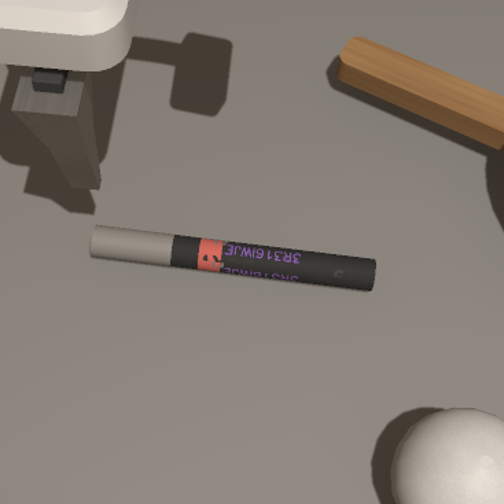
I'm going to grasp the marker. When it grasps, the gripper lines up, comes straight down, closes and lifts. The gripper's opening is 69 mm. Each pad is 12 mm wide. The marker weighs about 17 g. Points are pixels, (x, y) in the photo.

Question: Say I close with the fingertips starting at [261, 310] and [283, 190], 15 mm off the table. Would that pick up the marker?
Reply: No
